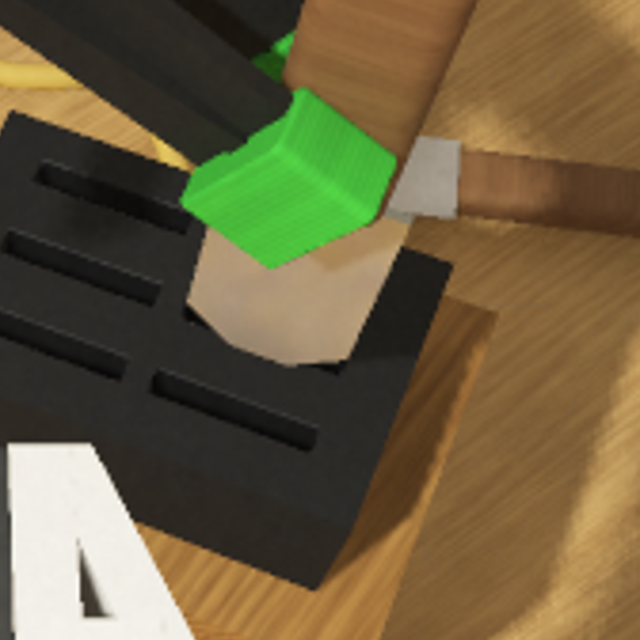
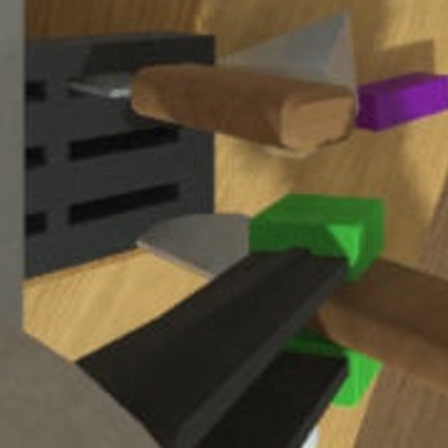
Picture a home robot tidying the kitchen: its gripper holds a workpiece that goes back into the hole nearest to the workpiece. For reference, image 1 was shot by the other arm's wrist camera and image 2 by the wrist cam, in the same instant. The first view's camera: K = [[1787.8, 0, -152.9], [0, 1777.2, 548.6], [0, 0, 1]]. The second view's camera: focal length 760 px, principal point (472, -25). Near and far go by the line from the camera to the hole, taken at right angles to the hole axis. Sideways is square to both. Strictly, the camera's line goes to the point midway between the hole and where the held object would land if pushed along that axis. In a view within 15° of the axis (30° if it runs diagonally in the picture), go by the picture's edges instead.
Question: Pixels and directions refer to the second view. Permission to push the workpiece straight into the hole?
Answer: Yes. It's lined up and straight, so push it straight in.
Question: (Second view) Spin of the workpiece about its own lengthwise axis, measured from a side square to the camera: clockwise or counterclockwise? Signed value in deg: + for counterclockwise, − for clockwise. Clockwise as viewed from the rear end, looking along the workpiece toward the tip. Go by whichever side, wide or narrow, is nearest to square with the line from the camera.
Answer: 32.4
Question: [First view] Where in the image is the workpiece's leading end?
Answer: (258, 352)
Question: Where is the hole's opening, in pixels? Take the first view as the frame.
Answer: (233, 410)
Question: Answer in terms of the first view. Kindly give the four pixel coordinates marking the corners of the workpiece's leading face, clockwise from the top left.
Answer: (229, 340), (288, 361), (286, 365), (228, 344)
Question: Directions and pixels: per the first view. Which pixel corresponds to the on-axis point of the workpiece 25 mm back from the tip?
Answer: (290, 265)
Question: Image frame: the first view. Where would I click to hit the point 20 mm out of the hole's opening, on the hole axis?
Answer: (255, 350)
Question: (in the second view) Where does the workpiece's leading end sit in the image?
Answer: (172, 221)
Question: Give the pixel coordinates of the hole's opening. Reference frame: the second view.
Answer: (127, 202)
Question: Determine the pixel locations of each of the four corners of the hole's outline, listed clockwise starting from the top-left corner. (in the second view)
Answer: (69, 205), (179, 181), (179, 198), (69, 225)
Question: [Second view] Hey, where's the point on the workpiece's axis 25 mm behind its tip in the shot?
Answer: (233, 246)
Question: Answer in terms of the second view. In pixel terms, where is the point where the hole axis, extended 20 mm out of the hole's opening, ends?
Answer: (168, 218)
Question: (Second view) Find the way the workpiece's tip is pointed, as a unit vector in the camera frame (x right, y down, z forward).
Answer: [-0.77, 0.00, 0.64]
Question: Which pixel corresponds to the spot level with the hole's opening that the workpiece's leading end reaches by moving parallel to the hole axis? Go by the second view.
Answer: (129, 203)
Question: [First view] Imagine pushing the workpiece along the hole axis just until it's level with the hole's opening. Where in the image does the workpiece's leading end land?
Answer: (235, 414)
